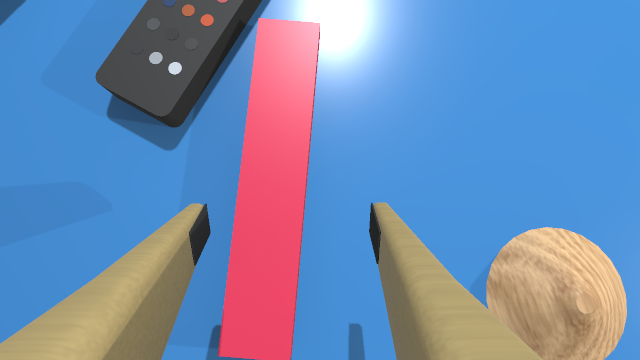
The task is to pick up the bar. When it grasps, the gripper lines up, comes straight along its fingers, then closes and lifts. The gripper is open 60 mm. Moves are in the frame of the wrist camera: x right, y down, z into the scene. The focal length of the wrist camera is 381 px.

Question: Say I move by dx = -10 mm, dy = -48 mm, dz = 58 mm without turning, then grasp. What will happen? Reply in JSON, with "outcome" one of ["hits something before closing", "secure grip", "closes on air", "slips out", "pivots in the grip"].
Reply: {"outcome": "secure grip"}
